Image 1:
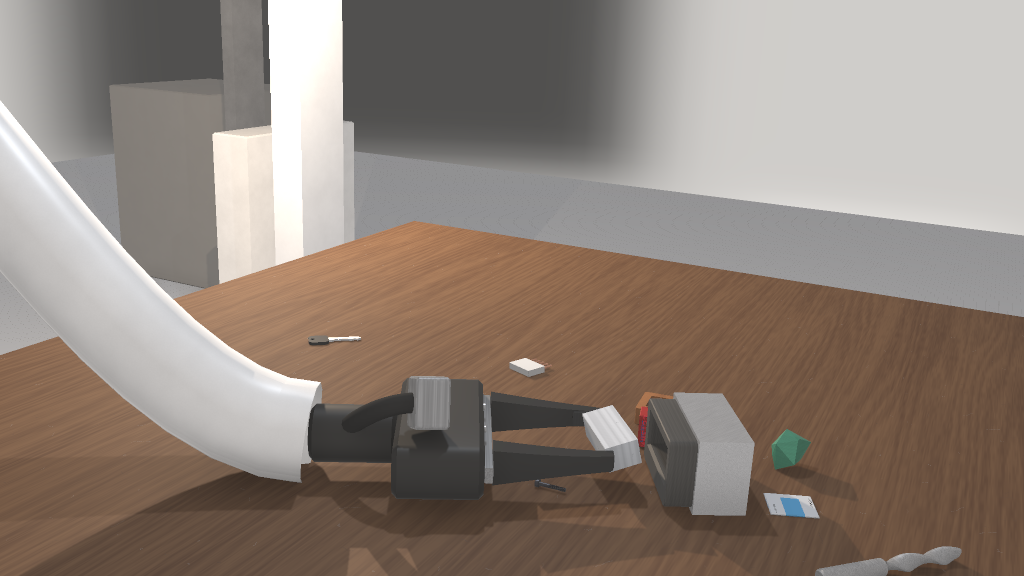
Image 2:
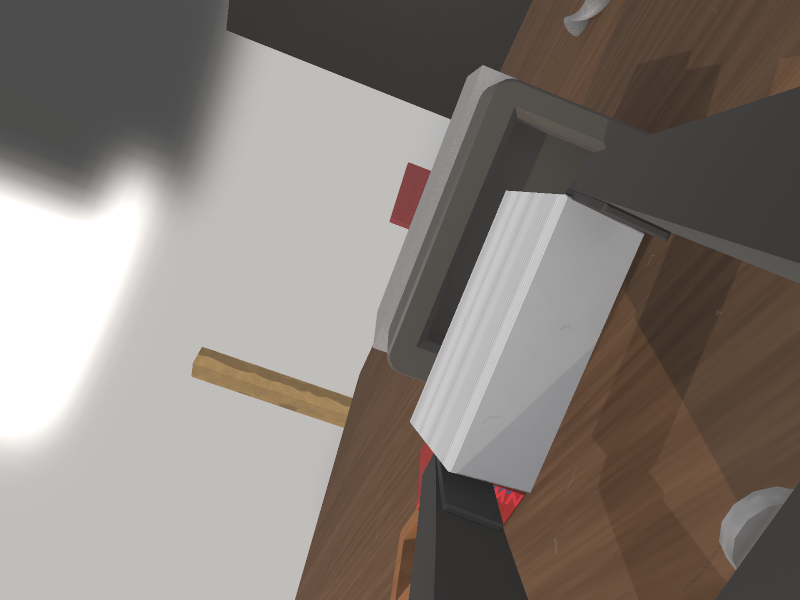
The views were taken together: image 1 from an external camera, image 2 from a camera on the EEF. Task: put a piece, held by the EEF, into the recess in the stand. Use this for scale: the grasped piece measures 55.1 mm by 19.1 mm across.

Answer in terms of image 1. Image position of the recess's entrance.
(656, 446)
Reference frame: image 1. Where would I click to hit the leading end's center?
(626, 432)
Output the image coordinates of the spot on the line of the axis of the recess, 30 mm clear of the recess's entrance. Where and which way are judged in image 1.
(614, 445)
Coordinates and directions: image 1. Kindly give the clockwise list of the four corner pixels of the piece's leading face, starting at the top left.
(612, 404), (637, 439), (642, 462), (616, 427)
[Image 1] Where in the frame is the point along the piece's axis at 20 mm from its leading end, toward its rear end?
(600, 440)
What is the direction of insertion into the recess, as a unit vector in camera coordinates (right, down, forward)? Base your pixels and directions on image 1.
[1.00, 0.03, 0.05]
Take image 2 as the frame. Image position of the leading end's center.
(492, 321)
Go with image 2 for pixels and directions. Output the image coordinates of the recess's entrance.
(515, 253)
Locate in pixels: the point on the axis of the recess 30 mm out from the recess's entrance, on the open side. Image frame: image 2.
(542, 283)
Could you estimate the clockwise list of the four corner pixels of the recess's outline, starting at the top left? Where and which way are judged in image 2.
(519, 117), (612, 155), (511, 373), (426, 342)
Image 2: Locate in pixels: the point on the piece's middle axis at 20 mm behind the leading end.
(537, 346)
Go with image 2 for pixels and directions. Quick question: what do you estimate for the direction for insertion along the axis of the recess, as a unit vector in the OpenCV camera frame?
[0.00, -0.28, 0.96]
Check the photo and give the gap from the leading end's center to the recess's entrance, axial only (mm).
19.4 mm
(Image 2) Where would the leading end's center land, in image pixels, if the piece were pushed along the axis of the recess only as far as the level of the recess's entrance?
(480, 297)
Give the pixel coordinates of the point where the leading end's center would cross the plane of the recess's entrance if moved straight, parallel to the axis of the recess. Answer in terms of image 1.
(653, 433)
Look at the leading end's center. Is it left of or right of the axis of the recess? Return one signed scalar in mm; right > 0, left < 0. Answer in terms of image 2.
-8.2
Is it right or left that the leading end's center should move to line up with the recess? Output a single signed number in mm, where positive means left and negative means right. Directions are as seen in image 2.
-8.2
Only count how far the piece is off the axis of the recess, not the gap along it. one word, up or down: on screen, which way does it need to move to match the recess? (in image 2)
up
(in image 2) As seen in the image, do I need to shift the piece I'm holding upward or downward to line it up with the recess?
upward
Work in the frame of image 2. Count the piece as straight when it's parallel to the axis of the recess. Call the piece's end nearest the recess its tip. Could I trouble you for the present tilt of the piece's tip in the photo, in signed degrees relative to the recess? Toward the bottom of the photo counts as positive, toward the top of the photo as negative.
+4°
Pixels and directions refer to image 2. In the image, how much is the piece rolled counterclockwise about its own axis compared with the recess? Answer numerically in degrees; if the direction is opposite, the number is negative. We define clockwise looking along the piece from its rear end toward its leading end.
-3
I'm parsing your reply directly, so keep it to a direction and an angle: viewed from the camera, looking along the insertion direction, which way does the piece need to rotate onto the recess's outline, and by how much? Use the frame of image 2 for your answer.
counterclockwise 3°
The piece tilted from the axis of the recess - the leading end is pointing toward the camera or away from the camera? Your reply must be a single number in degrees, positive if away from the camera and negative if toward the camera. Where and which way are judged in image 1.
2
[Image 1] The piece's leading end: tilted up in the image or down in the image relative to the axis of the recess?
up
